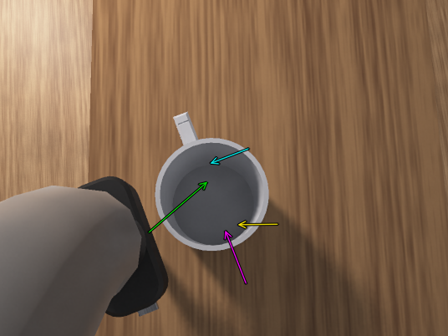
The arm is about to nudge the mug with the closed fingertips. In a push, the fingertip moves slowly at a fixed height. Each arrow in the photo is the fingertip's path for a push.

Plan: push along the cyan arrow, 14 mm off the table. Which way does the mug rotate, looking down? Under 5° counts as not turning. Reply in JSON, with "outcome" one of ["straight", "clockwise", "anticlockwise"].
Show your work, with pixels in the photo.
The push goes from (248, 148) to (211, 163).
In the photo, it goes mostly left.
The center of mass is at (210, 194).
The push's line passes above the center of mass.
Pushing left, above the center of mass, turns it counterclockwise.
Answer: {"outcome": "anticlockwise"}
